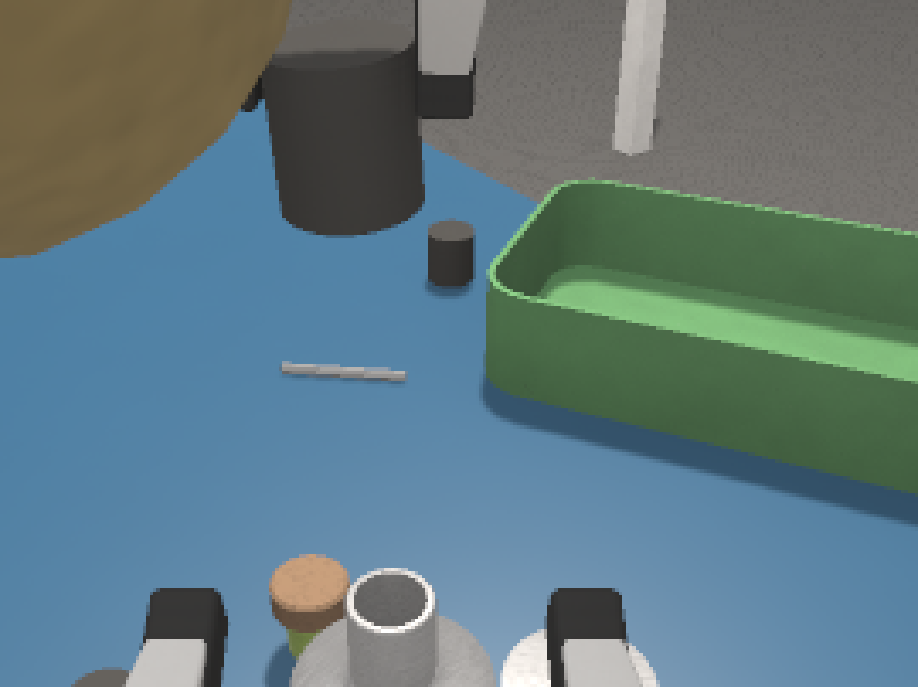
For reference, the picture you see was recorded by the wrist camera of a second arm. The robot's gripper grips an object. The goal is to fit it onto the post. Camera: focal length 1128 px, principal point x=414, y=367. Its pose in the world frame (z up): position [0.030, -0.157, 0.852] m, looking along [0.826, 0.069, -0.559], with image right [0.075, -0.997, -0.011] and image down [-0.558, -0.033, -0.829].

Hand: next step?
Tilt the object's rear end 3° to the right, pivoting on its lower end. Shift the object 3 mm to the right and 1 mm further from the camera. Then guide it straight on.

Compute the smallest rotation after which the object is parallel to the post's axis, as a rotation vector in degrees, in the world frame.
[3, 0, 0]

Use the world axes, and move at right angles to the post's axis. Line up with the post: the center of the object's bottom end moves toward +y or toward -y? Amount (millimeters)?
3 mm -y

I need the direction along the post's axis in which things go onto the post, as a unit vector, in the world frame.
[0.00, 0.00, -1.00]
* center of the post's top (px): x=390, y=599
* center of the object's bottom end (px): x=353, y=204
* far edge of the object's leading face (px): x=352, y=174
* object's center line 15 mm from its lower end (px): x=341, y=100
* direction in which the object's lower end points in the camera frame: [0.07, 0.83, 0.55]
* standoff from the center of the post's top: 78 mm
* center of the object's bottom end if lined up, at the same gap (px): x=377, y=201
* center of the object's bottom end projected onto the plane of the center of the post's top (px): x=371, y=602
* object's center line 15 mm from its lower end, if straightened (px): x=348, y=100
